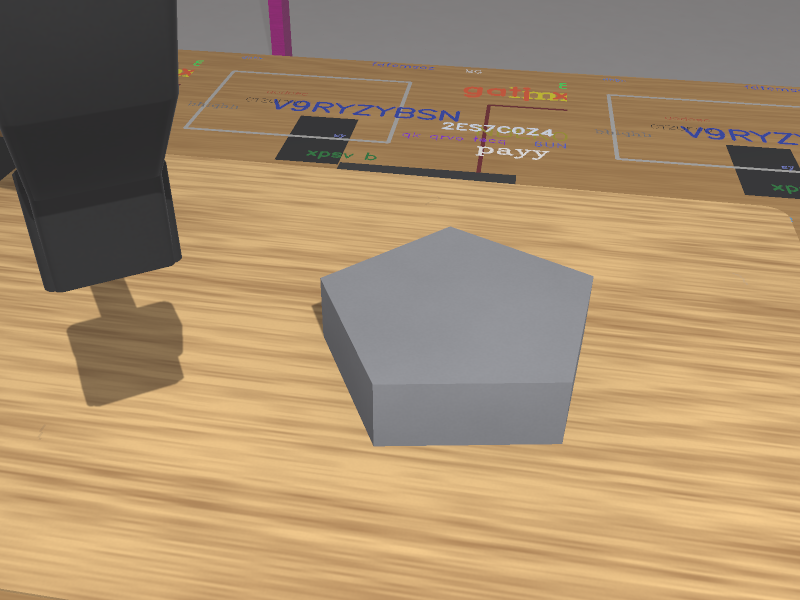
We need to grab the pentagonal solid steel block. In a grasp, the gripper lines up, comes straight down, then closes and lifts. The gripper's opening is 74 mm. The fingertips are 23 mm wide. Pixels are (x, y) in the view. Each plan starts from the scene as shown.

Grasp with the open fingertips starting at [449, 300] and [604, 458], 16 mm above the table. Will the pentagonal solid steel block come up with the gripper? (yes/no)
no

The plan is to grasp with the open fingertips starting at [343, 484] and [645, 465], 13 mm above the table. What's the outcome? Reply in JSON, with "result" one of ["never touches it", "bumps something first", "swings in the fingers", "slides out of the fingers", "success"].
{"result": "never touches it"}
